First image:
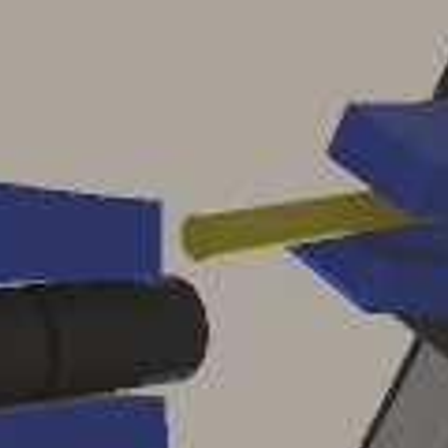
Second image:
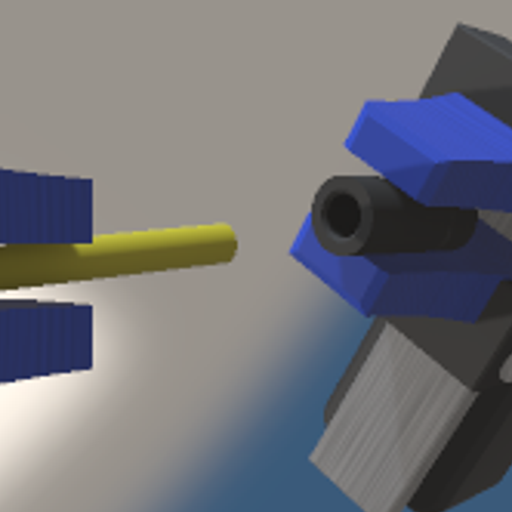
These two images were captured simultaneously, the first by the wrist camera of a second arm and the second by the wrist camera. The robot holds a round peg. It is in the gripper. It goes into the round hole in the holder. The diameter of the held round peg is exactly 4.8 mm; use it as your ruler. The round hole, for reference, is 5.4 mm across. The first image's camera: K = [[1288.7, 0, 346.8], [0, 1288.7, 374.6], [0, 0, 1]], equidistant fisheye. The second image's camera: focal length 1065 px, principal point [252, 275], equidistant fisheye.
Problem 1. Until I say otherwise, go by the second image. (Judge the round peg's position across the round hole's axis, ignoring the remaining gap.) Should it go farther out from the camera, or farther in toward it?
Farther in toward the camera, 10 mm.
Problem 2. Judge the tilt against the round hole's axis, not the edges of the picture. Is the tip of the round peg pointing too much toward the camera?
Yes
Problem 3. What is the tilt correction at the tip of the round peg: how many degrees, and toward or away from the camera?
4° away from the camera
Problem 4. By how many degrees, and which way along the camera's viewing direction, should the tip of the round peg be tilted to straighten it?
4° away from the camera
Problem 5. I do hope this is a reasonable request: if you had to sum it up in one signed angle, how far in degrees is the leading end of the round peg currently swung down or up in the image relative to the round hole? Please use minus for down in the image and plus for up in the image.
+3°
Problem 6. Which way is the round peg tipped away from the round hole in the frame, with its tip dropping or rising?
rising
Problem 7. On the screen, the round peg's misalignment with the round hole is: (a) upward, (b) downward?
(b) downward
